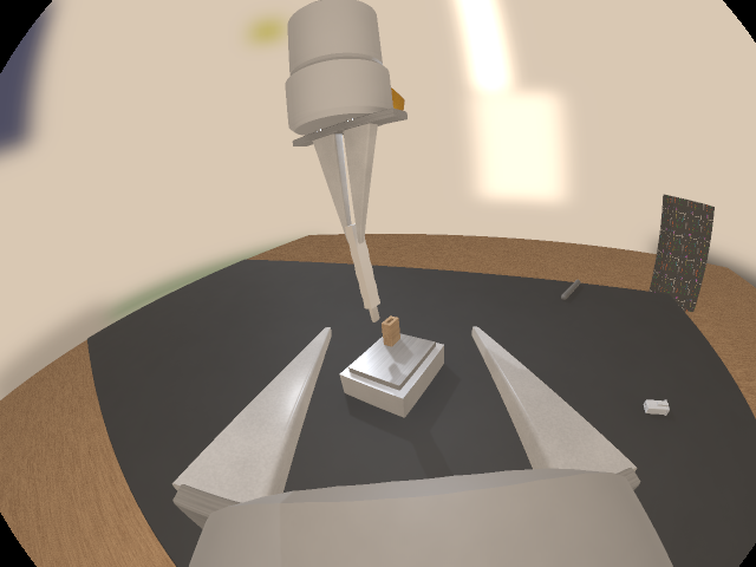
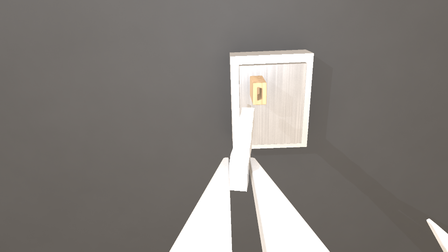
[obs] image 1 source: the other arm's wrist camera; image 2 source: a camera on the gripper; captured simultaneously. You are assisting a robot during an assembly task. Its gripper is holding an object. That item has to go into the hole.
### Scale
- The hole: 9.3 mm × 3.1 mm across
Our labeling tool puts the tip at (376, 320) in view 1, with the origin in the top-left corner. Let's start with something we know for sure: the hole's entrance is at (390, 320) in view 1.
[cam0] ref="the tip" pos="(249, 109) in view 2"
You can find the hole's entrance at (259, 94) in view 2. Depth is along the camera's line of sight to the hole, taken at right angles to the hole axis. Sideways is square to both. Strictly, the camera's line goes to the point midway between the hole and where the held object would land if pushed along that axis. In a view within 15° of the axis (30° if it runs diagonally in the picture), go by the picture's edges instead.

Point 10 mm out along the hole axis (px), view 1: (388, 310)
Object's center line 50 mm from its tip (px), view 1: (363, 266)
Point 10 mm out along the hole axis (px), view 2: (261, 98)
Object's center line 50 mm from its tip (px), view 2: (244, 140)
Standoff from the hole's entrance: 3 mm
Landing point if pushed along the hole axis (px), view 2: (248, 108)
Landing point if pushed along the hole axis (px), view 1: (376, 323)
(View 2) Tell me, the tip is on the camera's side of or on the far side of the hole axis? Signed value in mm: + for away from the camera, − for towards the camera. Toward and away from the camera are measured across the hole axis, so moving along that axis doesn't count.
7
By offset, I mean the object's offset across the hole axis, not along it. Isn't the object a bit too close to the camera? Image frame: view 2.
No
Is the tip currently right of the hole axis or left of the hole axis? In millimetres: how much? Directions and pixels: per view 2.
Left, 10 mm
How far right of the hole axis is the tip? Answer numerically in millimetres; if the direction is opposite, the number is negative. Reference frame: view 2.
-10
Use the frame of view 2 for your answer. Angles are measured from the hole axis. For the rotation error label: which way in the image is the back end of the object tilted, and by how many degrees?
Left, 7°
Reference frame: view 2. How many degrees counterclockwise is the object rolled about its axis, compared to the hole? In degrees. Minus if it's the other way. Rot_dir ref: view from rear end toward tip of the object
-2
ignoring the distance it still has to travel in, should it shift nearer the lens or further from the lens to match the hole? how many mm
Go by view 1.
further from the lens, 3 mm
